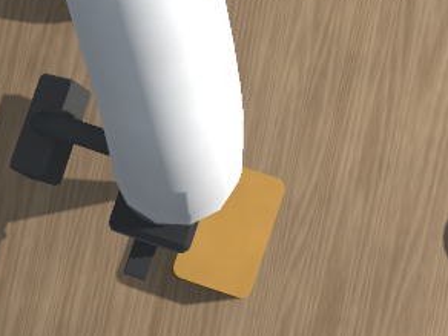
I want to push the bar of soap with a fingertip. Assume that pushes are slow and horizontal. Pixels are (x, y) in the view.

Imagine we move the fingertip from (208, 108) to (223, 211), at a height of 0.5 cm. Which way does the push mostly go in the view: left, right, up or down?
down

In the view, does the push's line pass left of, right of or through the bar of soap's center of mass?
Through it

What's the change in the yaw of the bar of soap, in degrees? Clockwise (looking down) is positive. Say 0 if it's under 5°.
0
